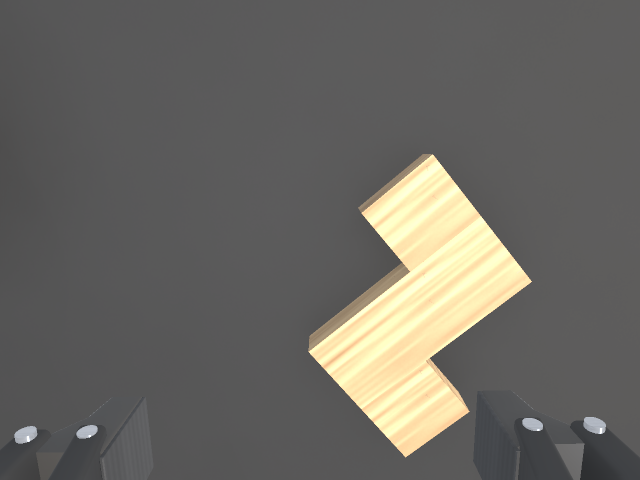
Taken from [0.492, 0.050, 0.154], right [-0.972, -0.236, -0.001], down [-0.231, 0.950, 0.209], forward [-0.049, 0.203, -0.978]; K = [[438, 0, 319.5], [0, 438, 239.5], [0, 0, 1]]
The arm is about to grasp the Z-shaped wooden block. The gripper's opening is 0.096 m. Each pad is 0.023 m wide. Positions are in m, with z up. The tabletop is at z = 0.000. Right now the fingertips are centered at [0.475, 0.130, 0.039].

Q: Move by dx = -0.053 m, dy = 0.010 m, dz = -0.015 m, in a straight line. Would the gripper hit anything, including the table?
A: No
